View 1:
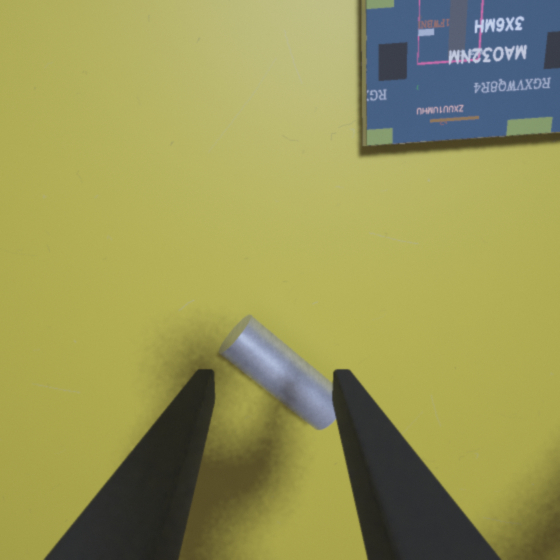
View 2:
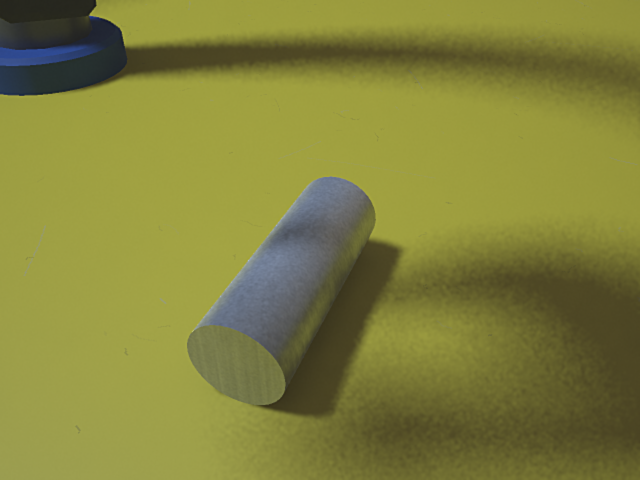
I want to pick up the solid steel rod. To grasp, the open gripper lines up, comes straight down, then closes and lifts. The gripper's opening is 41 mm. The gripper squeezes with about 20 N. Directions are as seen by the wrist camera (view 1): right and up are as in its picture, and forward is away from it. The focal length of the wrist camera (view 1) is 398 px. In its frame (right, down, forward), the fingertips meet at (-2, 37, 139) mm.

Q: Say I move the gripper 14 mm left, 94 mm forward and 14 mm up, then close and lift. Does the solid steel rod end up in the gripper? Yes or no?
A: No

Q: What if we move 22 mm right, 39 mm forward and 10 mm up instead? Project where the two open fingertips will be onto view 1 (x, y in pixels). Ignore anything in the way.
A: (279, 339) and (371, 339)

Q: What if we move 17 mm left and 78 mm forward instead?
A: (207, 346) and (282, 346)

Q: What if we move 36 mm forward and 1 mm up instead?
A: (228, 361) and (321, 361)
